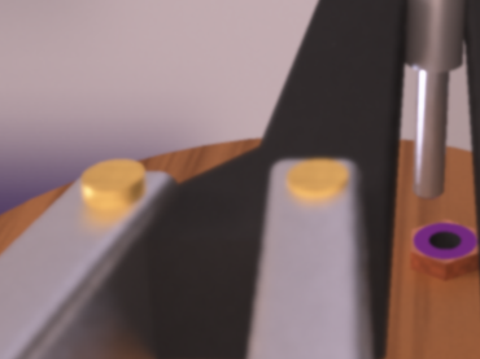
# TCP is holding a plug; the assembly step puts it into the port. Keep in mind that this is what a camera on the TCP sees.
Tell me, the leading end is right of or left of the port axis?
Left

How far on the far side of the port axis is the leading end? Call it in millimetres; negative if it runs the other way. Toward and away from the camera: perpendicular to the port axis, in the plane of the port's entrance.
-9.6

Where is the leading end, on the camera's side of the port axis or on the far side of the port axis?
Camera's side

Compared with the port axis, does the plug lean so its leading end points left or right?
Left

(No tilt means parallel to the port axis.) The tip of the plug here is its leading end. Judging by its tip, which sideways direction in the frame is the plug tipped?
Left

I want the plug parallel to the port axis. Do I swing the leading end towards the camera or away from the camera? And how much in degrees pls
Away, 2°

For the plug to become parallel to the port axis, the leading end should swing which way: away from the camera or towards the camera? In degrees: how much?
Away, 2°
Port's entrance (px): (445, 240)
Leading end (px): (428, 194)
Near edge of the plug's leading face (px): (428, 199)
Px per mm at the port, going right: 7.2
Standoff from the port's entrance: 12.9 mm
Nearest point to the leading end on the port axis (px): (446, 157)
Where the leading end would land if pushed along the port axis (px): (427, 282)
